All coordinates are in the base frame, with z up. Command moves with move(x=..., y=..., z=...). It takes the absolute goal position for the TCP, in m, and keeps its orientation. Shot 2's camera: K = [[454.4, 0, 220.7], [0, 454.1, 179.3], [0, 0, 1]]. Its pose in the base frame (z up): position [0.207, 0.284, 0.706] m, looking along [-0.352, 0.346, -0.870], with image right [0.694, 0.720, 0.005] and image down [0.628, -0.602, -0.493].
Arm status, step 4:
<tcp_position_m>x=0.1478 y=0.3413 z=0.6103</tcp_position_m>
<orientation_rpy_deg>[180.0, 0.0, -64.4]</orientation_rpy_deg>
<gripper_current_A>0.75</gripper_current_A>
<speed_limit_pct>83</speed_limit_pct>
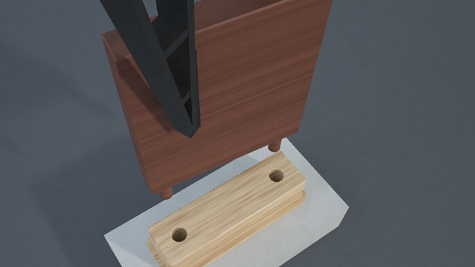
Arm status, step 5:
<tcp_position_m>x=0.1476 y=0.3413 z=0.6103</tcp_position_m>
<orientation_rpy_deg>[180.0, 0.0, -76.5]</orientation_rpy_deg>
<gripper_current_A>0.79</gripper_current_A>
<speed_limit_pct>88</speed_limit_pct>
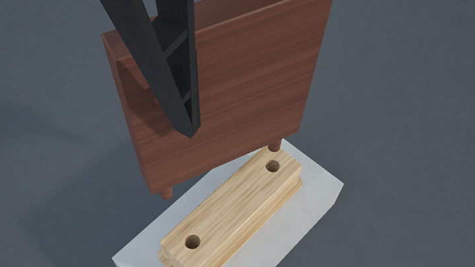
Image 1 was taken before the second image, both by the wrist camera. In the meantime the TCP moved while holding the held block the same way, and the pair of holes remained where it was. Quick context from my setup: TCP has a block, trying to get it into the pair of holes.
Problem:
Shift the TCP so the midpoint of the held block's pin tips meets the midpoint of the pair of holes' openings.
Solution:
move(x=0.1565, y=0.3392, z=0.6014)

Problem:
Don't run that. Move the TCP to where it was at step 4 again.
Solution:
move(x=0.1478, y=0.3413, z=0.6103)

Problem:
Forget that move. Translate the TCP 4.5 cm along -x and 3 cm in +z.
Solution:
move(x=0.1026, y=0.3413, z=0.6403)
